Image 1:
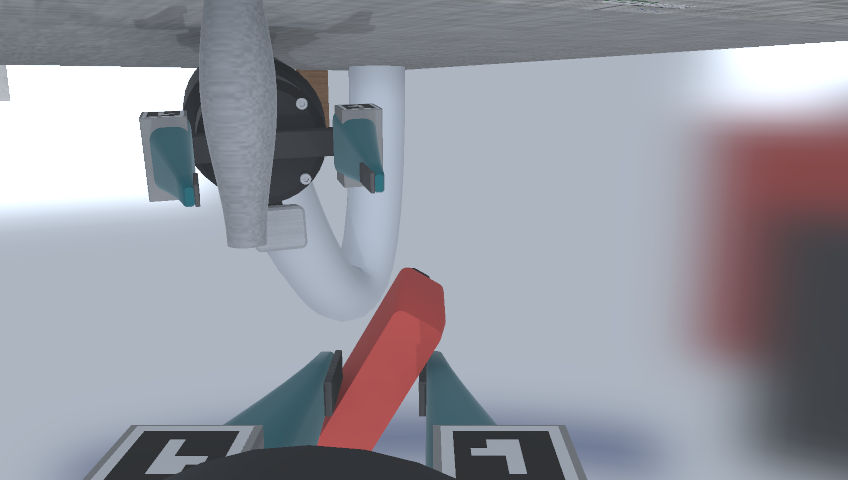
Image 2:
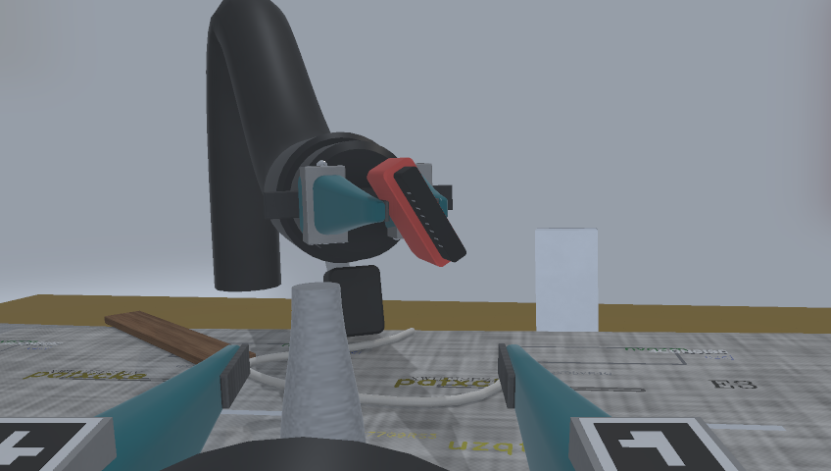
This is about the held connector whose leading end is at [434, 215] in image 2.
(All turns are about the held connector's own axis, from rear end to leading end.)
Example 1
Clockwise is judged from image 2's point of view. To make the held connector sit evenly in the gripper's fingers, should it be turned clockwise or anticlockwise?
Clockwise

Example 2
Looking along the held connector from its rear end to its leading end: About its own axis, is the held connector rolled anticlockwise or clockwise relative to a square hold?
Clockwise

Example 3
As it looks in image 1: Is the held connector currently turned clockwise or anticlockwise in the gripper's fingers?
Clockwise

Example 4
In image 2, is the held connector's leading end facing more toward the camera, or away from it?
Toward

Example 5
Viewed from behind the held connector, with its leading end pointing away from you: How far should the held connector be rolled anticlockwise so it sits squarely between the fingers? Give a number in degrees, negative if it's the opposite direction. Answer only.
30
